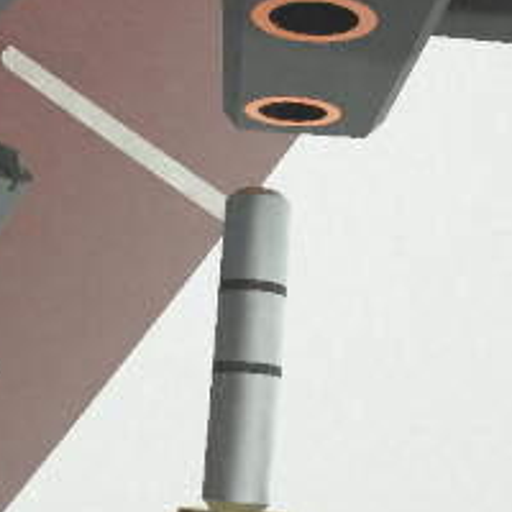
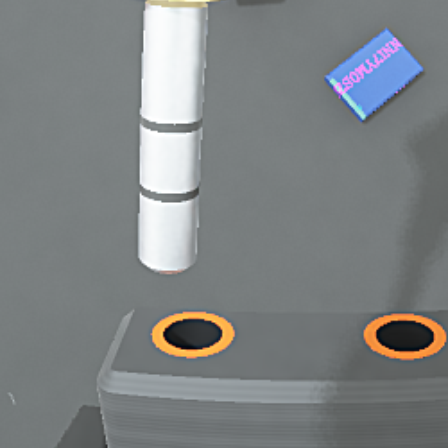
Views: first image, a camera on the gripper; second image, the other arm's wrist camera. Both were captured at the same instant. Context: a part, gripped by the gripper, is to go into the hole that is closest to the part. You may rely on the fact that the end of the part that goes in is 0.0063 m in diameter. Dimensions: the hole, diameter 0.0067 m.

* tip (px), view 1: [259, 193]
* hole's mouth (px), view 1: [292, 111]
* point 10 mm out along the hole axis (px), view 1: [286, 215]
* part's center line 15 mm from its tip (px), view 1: [248, 349]
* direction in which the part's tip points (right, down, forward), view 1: [0.08, -0.93, 0.36]
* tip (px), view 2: [167, 264]
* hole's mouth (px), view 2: [192, 333]
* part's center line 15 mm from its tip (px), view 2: [170, 137]
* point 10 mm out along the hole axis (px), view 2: [188, 256]
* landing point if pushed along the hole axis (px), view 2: [171, 320]
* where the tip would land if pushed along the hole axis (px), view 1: [264, 118]

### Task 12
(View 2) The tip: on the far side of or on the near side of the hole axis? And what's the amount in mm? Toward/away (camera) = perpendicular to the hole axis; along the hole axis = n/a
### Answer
3 mm to the far side

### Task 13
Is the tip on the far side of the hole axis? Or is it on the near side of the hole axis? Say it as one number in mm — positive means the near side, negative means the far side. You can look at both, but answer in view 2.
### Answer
-3

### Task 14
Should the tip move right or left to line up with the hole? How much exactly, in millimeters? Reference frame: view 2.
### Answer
2 mm right

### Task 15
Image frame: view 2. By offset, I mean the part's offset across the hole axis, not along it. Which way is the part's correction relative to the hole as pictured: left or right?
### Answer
Right

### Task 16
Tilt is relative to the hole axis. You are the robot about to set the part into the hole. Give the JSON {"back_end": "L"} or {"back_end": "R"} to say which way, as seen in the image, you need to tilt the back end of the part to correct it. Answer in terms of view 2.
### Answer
{"back_end": "L"}

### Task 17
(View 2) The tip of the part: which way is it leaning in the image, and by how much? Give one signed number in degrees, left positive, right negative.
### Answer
4°

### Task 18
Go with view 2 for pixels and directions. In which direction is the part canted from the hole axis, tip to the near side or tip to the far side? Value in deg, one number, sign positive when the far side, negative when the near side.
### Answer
1
